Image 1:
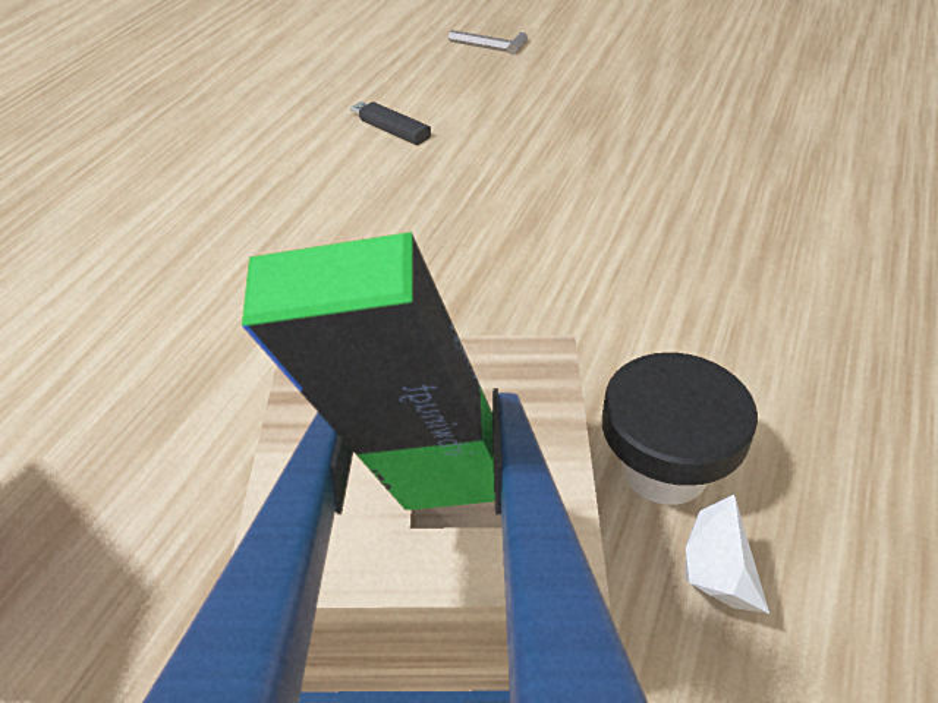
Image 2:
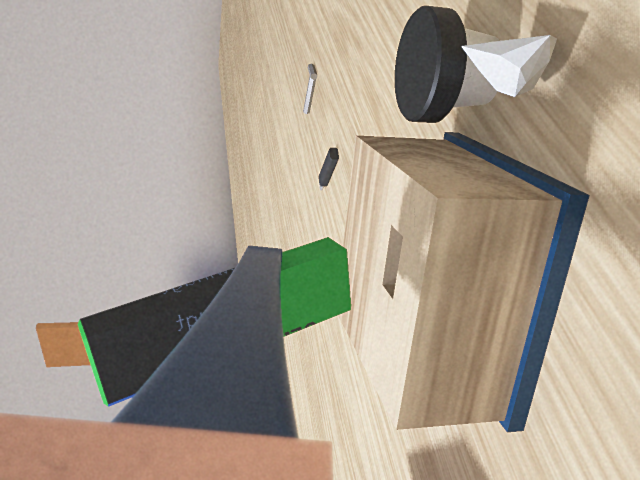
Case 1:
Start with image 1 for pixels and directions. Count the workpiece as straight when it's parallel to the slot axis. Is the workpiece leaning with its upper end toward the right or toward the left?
Its upper end is leaning toward the left.
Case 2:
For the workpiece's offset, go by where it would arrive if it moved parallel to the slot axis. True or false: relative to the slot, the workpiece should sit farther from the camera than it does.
True
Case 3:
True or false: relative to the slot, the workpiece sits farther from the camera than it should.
False
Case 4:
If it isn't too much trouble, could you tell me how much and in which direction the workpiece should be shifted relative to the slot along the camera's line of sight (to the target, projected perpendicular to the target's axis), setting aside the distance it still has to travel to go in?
7.2 mm away from the camera
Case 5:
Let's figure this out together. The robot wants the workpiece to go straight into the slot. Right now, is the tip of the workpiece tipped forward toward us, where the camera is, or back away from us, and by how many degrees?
Back away from us, 16 degrees.
